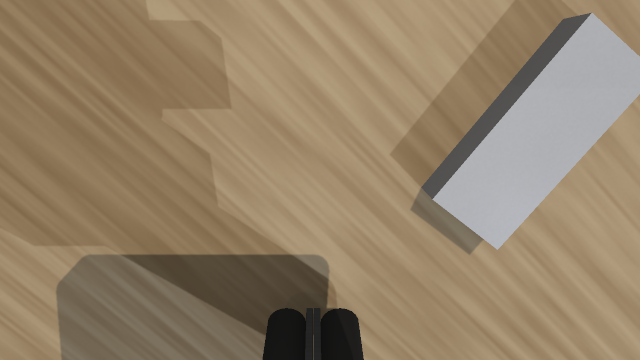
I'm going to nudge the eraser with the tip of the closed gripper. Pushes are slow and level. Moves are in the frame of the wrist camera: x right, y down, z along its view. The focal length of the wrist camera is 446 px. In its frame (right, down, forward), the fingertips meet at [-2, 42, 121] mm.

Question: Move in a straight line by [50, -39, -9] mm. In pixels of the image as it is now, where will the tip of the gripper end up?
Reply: [510, 190]

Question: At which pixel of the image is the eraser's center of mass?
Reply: [530, 135]

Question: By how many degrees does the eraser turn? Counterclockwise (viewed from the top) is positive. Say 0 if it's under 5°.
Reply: 19
